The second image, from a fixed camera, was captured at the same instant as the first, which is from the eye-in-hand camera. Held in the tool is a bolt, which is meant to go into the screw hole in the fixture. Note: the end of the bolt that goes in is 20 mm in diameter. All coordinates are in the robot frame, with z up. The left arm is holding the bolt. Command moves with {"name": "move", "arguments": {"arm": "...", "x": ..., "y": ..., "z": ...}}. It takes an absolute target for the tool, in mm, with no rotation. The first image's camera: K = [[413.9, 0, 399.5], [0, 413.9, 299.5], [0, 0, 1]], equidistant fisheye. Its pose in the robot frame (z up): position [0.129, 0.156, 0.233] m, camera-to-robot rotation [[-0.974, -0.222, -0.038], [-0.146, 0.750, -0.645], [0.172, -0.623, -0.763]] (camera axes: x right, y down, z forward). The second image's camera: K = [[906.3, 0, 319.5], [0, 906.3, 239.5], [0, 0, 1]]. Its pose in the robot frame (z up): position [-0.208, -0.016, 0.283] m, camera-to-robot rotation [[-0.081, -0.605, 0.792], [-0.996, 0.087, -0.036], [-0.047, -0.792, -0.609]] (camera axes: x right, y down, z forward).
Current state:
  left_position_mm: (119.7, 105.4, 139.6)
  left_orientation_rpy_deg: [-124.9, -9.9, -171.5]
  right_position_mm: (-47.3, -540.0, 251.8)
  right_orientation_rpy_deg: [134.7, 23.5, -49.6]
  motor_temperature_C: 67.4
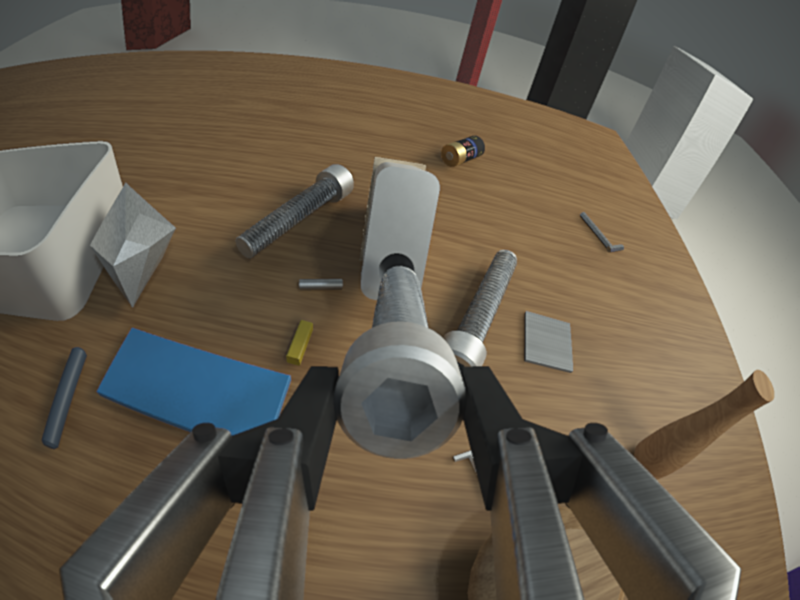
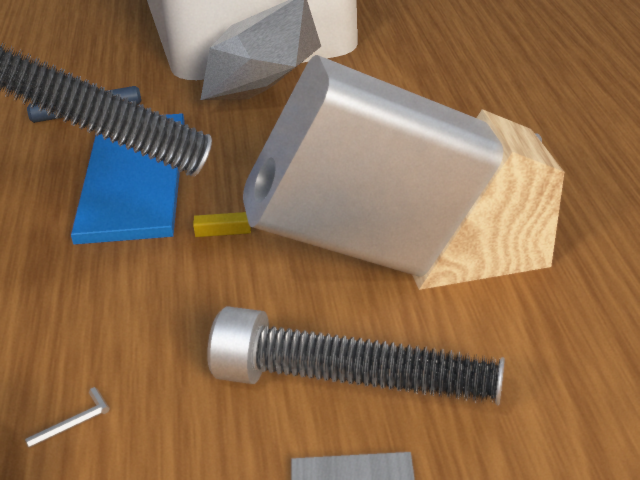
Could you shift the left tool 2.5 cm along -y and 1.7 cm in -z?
{"name": "move", "arguments": {"arm": "left", "x": 119.7, "y": 80.4, "z": 122.6}}

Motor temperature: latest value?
67.4 C
